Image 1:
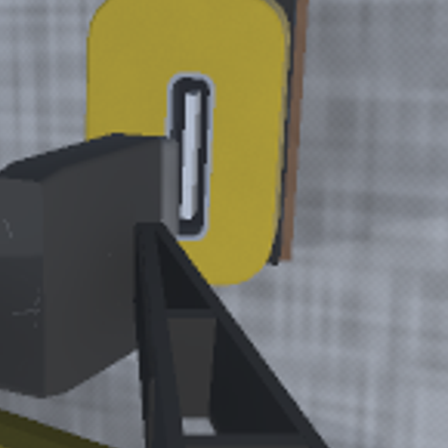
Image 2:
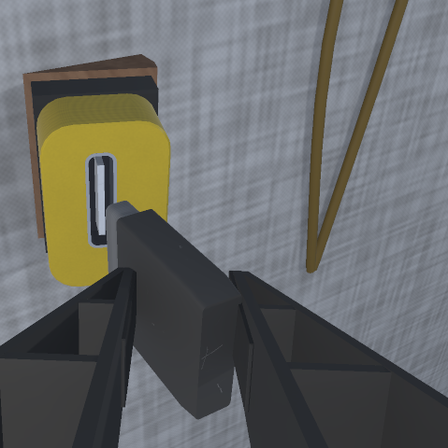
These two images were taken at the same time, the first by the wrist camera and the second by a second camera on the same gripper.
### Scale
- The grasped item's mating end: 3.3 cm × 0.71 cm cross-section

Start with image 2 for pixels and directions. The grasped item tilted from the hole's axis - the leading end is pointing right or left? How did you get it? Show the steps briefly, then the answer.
Leading end at [118, 254]
30 mm back along its center line: [177, 317]
If it were straight, that would be at [138, 328]
The difference has a component of 40.8 px right
At about 4.24 px/mm, that's 40.8 / 4.24 = 9.6 mm
Its tail end leans asin(9.6 / 30) = 19° that way, so its leading end points left
Final answer: left
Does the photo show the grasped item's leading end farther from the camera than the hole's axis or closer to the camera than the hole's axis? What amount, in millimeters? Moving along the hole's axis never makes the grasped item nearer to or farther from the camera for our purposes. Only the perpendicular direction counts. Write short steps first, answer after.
Leading end at [118, 254], hole at [101, 202]
Gap along the axis ≈ 37.9 mm
Pushed straight in, it lands at [100, 185]
Its miss has a component of 16.5 px closer to the camera
Scale that way ≈ 2.66 px/mm
Offset = 16.5 / 2.66 = 6.2 mm
Final answer: closer, 6.2 mm
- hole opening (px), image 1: [188, 158]
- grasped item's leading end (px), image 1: [160, 225]
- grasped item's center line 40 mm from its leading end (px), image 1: [40, 278]
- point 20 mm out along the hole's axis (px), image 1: [174, 174]
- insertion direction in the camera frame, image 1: [0.23, -0.25, 0.94]
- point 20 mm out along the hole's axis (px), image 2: [110, 236]
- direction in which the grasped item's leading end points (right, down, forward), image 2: [-0.48, -0.49, 0.72]
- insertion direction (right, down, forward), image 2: [-0.18, -0.58, 0.80]
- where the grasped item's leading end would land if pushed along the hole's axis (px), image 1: [187, 187]
